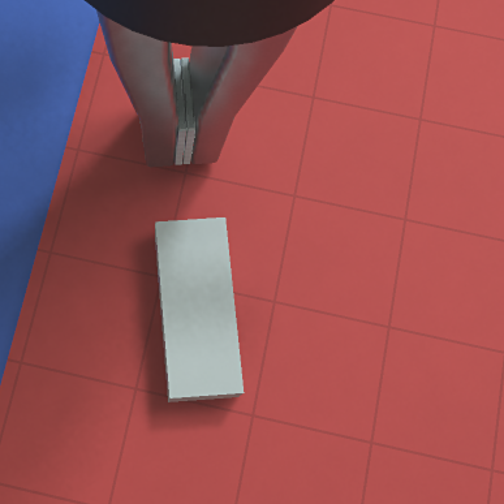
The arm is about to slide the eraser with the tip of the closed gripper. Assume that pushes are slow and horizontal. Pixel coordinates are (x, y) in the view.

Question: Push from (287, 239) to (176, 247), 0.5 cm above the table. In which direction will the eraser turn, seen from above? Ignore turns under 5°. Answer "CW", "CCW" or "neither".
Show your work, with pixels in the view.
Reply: In the view, it goes mostly left.
The center of mass is at (196, 309).
The push's line passes above the center of mass.
Pushing left, above the center of mass, turns it counterclockwise.
Answer: CCW
